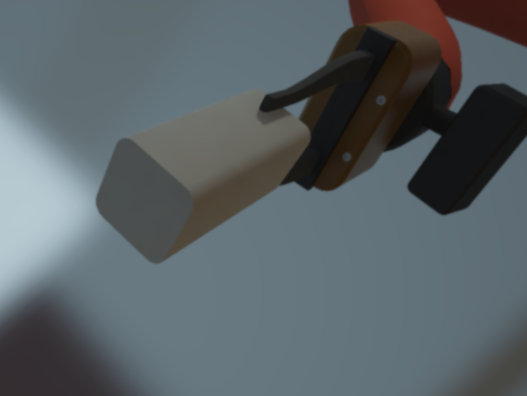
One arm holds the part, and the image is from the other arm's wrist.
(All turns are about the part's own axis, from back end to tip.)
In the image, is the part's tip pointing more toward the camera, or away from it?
Toward
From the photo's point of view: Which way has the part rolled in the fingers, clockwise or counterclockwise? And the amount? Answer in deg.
Clockwise, 8 degrees
